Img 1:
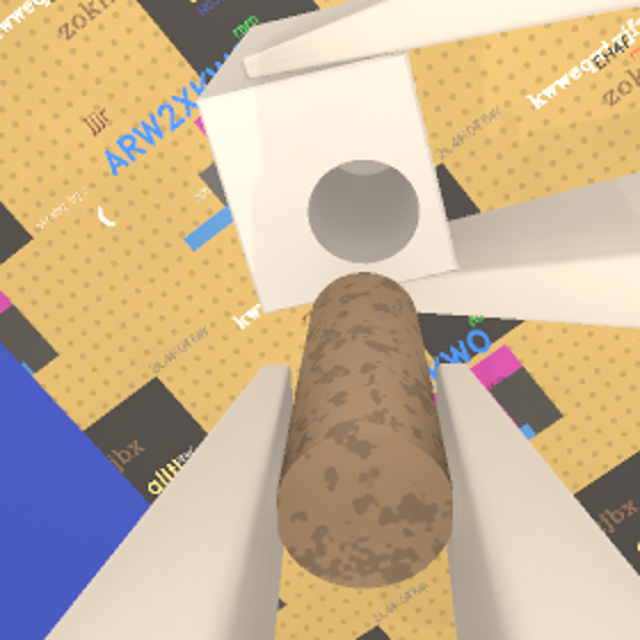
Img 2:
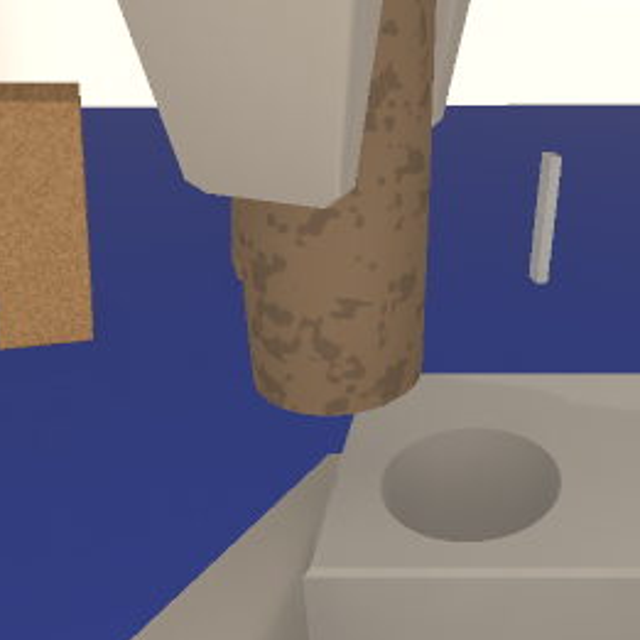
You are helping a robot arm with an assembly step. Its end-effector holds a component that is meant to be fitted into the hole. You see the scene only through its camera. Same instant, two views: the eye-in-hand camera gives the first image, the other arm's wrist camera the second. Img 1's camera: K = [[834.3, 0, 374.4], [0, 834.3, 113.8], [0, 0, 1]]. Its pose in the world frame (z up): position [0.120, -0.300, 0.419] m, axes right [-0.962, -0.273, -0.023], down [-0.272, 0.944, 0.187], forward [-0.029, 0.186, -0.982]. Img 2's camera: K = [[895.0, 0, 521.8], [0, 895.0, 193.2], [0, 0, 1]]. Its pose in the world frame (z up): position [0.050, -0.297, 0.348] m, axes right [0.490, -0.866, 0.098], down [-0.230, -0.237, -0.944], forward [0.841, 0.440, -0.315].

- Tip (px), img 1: [363, 321]
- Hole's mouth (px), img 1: [363, 212]
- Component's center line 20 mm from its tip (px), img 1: [364, 398]
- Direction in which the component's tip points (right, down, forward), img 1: [-0.02, -0.24, 0.97]
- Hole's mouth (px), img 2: [471, 479]
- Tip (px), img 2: [339, 368]
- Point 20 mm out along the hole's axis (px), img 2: [467, 292]
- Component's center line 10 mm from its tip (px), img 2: [336, 273]
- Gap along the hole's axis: 10.5 mm
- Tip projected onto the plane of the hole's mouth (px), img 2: [346, 460]
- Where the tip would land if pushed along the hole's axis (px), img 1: [364, 288]
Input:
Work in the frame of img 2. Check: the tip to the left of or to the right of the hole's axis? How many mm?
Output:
12.1 mm left
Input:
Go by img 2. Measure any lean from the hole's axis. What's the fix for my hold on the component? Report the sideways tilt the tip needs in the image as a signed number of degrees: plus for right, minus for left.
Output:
2°
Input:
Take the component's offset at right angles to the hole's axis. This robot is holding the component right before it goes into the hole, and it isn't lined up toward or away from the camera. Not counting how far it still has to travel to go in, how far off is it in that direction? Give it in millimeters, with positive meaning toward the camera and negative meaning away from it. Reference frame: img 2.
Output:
-5.0 mm
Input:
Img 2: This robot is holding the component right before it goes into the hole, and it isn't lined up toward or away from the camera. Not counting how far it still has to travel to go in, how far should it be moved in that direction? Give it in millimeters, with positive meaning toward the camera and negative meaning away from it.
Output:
+5.0 mm
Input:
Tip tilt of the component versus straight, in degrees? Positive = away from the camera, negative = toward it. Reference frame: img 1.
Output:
+2°
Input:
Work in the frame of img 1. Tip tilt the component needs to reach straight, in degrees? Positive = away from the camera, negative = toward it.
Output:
-2°
